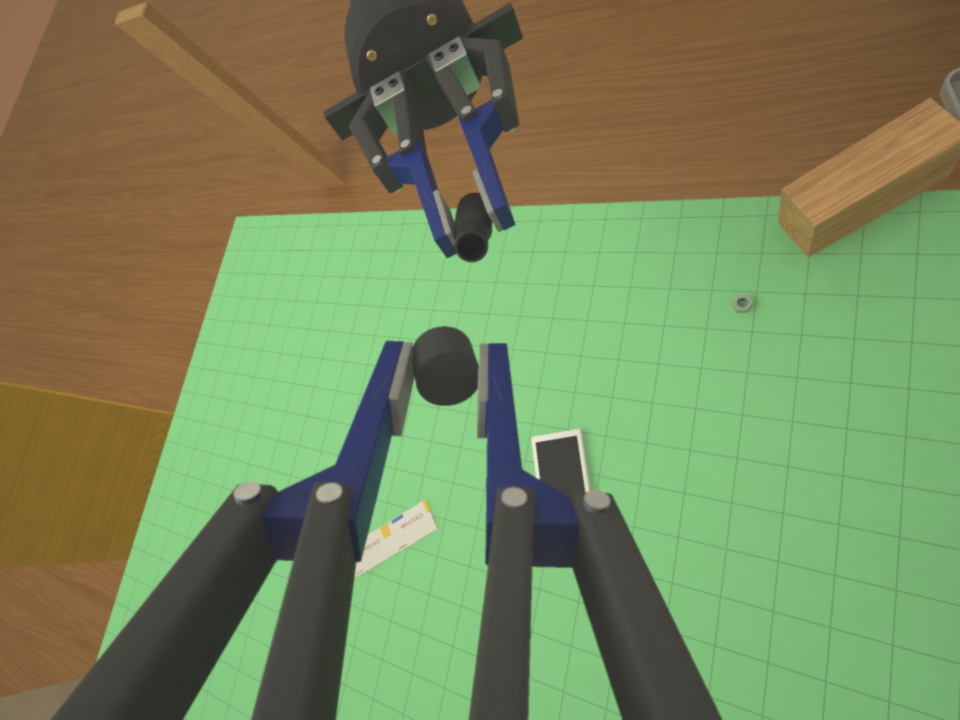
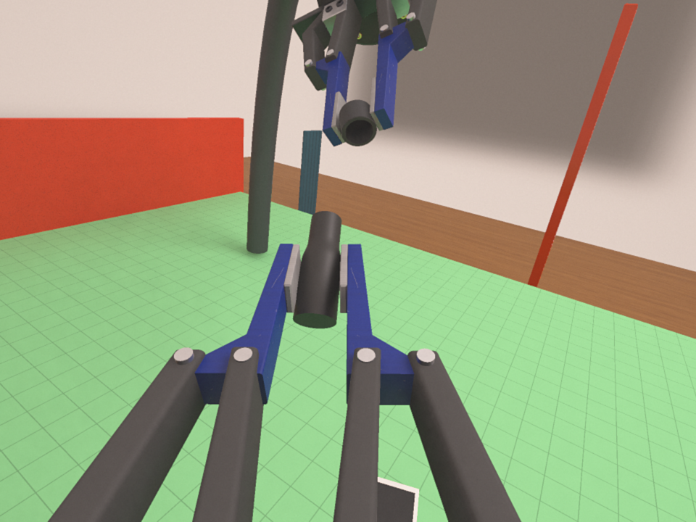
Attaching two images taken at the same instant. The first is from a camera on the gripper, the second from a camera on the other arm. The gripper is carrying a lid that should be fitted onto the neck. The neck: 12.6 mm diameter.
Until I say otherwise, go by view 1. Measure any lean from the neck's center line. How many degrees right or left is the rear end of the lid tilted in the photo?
12° right.

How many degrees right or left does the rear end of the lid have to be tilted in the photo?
12° left.

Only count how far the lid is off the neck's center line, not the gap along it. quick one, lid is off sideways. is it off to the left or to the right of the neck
to the left

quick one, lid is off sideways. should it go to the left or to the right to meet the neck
to the right

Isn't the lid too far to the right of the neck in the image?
No

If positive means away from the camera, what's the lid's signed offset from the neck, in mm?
+10.9 mm
